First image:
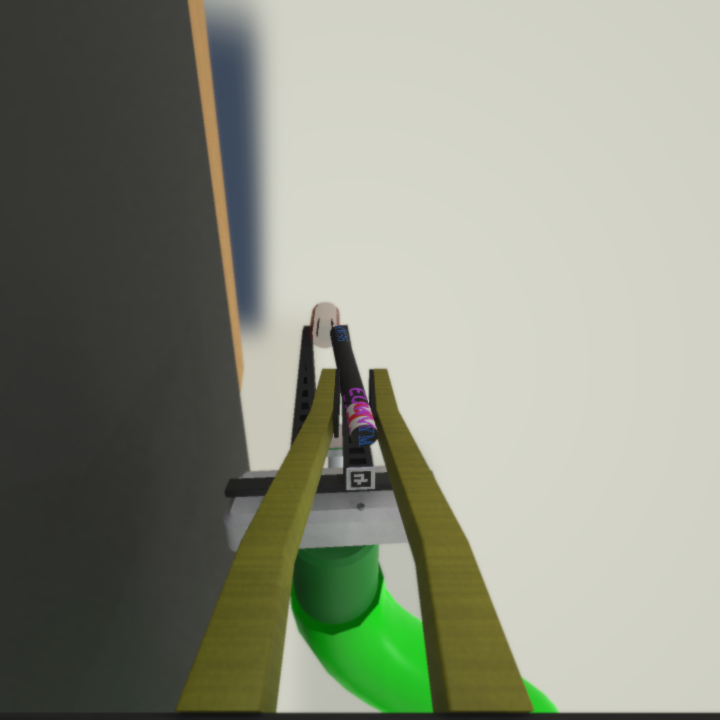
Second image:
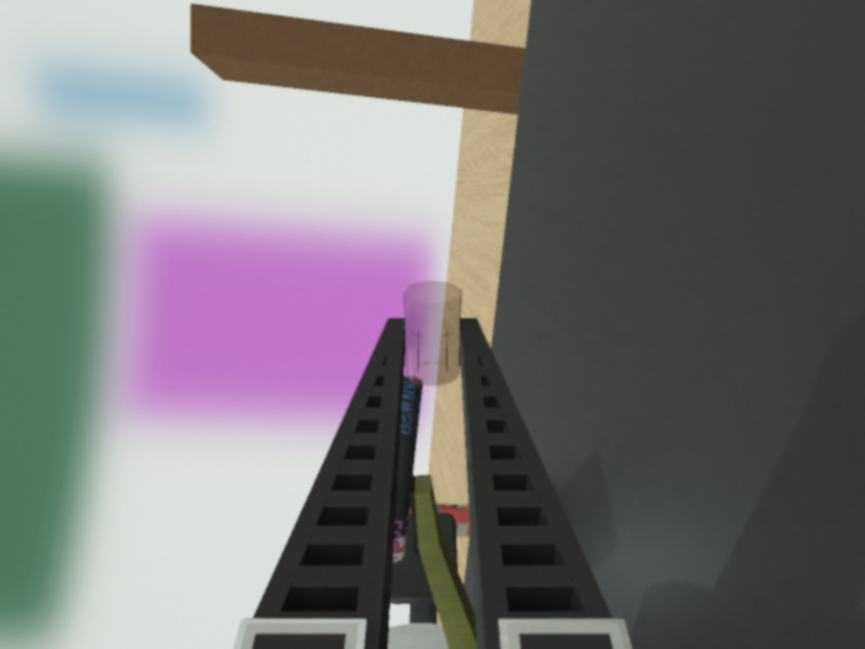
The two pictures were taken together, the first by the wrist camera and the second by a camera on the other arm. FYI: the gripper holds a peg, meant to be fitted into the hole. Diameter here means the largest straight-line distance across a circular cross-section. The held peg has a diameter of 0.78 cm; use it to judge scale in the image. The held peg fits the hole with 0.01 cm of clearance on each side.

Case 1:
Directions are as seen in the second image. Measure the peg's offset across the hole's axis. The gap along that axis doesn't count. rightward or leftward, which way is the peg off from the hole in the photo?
leftward

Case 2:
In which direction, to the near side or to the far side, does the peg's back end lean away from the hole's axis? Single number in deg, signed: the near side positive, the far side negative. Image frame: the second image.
+0.8

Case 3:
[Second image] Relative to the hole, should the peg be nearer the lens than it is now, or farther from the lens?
Nearer

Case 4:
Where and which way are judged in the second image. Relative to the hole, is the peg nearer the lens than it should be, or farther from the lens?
Farther

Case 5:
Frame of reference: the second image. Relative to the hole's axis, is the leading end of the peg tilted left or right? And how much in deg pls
5.8° right

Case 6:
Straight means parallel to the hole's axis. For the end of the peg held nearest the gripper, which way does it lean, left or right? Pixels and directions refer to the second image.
left

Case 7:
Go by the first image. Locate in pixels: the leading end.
(338, 333)

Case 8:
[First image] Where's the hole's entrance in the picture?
(324, 334)

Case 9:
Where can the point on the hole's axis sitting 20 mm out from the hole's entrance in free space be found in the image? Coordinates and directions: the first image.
(323, 354)

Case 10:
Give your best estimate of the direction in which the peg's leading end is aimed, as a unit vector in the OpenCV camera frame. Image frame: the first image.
[-0.15, -0.51, 0.85]

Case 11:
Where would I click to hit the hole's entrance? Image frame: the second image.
(432, 371)

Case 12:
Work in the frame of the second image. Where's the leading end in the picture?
(409, 382)

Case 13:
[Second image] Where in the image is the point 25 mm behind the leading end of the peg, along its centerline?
(402, 453)

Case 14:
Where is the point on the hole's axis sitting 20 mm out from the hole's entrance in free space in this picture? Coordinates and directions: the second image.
(432, 430)

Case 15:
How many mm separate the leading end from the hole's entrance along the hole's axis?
5.5 mm

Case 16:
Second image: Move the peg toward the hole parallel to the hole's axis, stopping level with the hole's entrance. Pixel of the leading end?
(409, 366)

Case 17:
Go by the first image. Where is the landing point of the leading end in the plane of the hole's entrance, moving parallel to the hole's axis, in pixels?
(338, 328)

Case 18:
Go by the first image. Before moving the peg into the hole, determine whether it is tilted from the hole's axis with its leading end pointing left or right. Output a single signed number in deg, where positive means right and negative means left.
-5.8

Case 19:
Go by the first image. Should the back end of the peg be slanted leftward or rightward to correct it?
It should be slanted leftward.

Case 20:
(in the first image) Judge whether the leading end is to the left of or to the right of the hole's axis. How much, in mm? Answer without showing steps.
6.3 mm right

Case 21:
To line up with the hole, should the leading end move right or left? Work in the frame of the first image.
left
